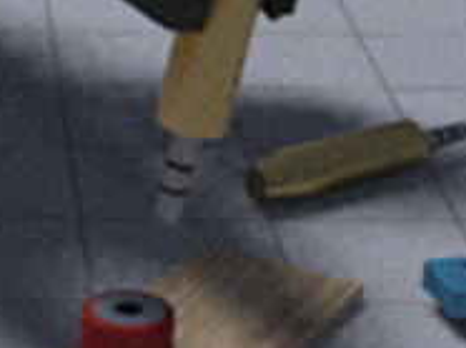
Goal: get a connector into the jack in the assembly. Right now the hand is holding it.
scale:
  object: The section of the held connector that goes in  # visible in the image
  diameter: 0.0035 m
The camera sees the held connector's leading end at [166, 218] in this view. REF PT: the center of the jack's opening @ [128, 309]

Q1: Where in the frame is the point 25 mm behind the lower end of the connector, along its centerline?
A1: [211, 40]

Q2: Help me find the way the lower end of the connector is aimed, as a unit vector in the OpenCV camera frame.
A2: [-0.19, 0.80, 0.56]

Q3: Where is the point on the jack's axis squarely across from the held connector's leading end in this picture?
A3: [133, 220]

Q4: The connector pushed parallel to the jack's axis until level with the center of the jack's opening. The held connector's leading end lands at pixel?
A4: [161, 307]

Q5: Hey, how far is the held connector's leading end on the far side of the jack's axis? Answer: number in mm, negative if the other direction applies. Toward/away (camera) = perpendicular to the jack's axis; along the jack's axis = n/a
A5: 1

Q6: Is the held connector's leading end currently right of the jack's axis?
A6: yes

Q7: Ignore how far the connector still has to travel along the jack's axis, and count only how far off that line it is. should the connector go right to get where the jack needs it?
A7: no

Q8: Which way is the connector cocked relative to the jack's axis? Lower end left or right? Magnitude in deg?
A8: left, 9.6 degrees

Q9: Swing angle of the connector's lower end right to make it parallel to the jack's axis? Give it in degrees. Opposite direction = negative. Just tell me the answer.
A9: 9.6

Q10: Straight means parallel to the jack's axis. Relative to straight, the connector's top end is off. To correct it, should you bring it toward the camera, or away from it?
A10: away

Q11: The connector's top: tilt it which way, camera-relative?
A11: Away from the camera.
